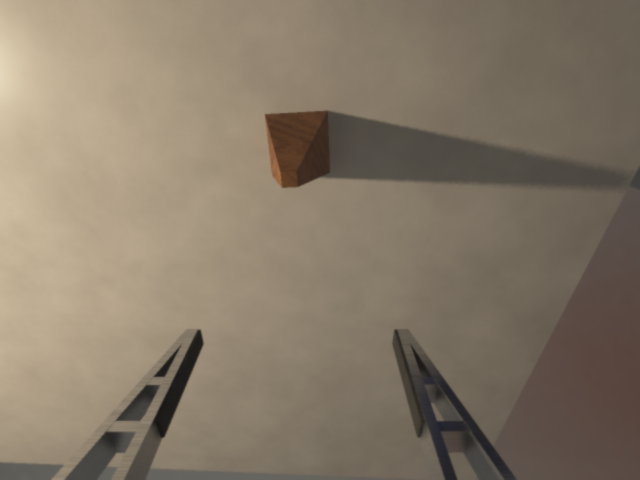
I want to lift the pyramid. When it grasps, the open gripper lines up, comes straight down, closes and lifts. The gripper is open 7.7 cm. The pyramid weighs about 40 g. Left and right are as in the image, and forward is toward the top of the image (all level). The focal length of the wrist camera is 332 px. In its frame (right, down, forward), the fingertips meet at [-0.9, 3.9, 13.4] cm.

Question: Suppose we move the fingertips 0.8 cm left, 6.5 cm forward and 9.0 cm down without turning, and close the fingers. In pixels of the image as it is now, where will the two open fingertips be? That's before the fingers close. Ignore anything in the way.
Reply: [219, 131] and [357, 131]

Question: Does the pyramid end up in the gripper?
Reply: No
